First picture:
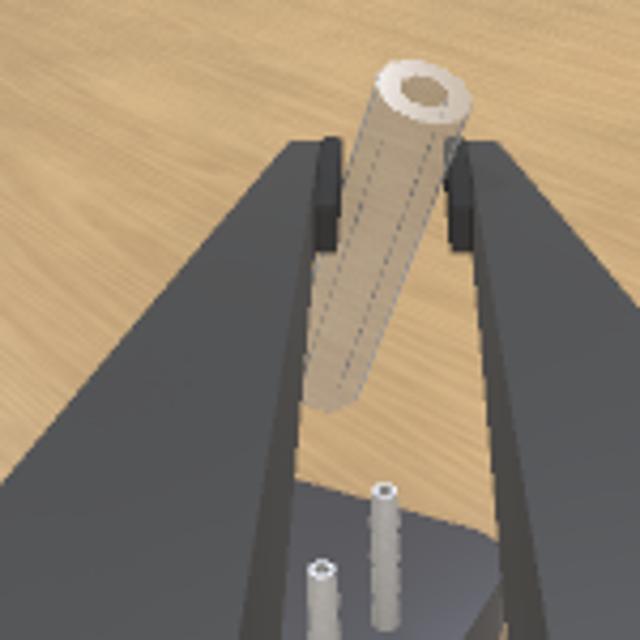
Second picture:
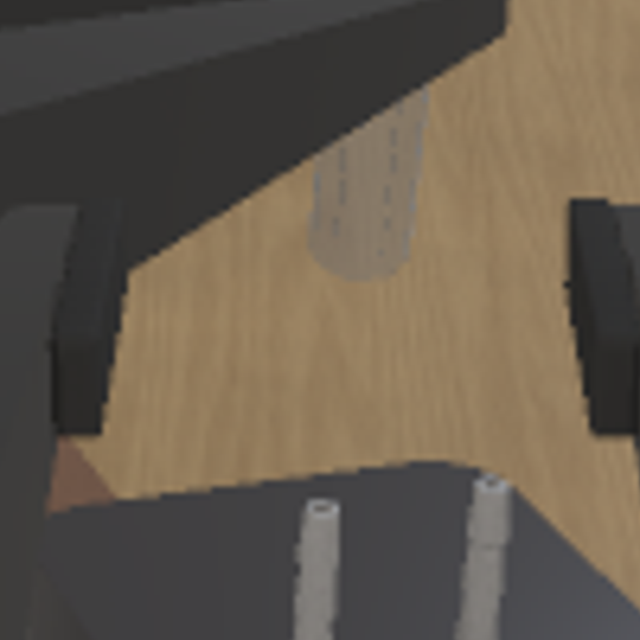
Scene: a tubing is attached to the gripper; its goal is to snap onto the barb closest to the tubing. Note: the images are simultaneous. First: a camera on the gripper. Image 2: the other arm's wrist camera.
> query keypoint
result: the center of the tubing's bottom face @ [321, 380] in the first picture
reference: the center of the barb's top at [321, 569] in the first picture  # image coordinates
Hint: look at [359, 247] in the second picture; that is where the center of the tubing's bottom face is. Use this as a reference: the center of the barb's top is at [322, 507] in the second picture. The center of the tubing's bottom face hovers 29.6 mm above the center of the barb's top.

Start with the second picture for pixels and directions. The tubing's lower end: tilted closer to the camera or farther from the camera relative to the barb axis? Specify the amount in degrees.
farther, 23 degrees
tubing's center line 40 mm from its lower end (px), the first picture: [405, 143]
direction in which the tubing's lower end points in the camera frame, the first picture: [-0.26, 0.72, 0.64]
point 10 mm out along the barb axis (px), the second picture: [329, 422]
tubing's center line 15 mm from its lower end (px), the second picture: [370, 139]
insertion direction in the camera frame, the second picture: [-0.07, 0.92, 0.38]
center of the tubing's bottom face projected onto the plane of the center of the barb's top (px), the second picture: [338, 505]
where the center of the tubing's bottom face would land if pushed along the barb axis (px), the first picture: [327, 561]
